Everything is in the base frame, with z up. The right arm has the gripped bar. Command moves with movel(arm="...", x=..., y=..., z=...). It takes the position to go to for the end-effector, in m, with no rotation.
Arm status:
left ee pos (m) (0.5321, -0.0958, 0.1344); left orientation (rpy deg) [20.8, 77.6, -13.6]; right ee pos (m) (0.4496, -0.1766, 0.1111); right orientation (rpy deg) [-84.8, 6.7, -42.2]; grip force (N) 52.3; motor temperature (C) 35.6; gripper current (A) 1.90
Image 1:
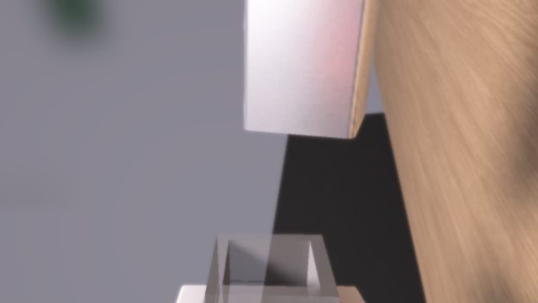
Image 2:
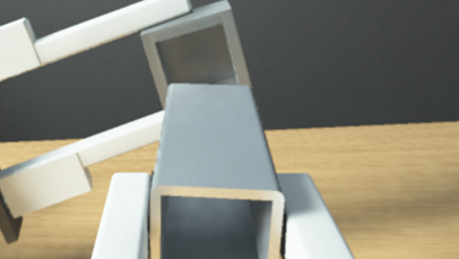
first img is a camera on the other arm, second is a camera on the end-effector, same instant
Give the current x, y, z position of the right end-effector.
(0.4496, -0.1766, 0.1111)
